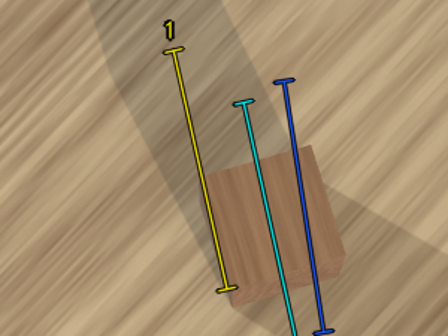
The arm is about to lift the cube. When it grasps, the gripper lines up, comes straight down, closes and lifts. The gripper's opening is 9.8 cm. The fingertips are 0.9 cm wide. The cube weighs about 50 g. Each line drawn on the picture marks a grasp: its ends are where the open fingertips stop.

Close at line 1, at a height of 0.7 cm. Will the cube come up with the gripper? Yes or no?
No
